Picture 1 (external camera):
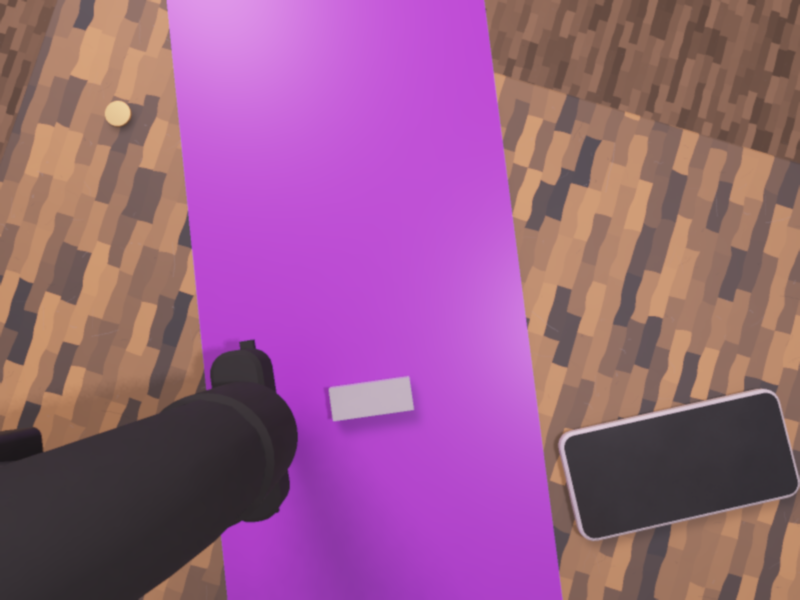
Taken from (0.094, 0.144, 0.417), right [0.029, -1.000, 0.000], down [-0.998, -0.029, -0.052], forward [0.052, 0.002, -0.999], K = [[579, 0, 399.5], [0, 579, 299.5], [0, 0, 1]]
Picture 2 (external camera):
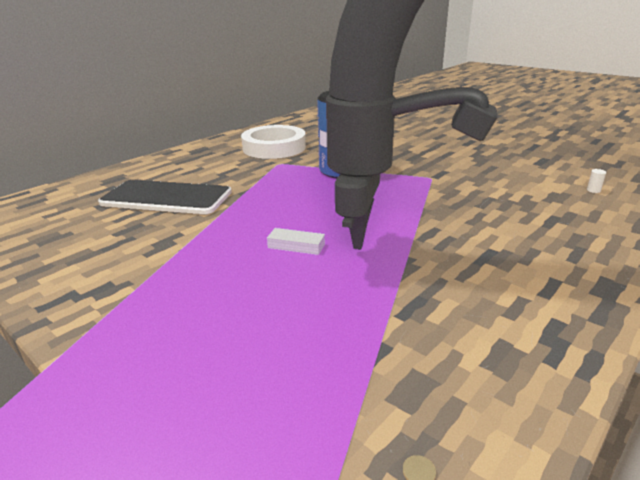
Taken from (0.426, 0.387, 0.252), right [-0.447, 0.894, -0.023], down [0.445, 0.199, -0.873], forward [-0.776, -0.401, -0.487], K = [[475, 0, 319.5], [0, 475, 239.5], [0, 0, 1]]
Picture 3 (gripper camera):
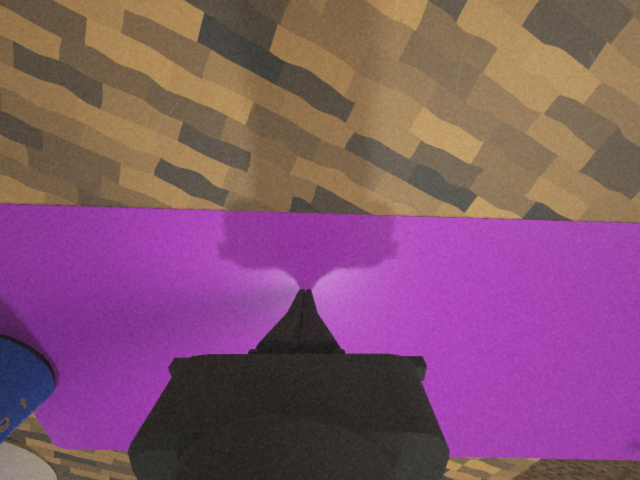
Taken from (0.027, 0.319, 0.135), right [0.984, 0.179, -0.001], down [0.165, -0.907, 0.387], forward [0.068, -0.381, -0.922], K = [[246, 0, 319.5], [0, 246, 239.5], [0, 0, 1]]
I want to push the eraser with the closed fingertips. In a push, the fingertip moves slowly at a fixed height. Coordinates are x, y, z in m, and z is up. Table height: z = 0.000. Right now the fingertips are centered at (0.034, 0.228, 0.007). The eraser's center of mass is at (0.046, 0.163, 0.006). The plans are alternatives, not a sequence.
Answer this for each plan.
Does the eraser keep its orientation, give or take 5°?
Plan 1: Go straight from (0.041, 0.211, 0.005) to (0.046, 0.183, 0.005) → Yes.
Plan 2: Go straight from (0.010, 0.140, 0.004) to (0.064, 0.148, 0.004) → No.
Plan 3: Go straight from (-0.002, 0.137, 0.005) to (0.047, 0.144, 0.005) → No.
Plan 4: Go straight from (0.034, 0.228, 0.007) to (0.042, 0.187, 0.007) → Yes.
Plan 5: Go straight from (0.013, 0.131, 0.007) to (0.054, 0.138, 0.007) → No.
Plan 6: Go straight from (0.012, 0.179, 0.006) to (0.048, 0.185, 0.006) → No.
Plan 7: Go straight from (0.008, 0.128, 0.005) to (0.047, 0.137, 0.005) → No.
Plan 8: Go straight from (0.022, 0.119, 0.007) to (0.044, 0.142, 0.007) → No.
